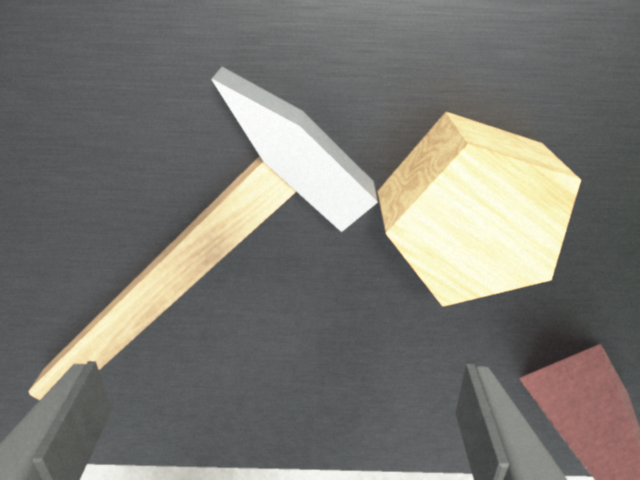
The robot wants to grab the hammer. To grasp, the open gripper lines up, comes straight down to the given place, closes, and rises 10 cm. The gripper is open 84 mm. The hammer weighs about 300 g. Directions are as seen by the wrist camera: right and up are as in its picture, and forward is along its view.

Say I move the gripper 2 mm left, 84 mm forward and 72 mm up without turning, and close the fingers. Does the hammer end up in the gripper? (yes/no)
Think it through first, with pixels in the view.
Open fingertips: [190, 148] and [395, 149]
Their height above the table: 29 mm
Way in: clear.
Between the pads: nothing. They close 7 mm short of it.
Answer: no
